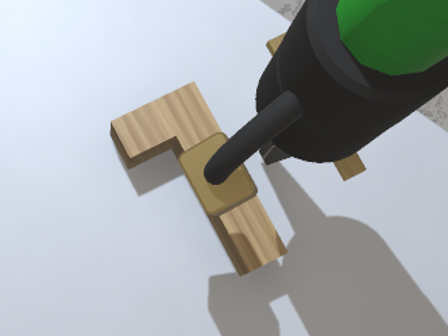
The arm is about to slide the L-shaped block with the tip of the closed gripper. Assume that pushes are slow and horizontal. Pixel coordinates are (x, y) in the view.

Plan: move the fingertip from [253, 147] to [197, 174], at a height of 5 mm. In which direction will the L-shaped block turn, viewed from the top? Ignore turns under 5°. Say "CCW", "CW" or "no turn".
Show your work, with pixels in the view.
In the view, it goes mostly left.
The center of mass is at [201, 170]. Projected to the push's height, it's at [199, 174].
The push's line passes through the center of mass.
Pushing left, through the center of mass, slides it with almost no turn.
Answer: no turn
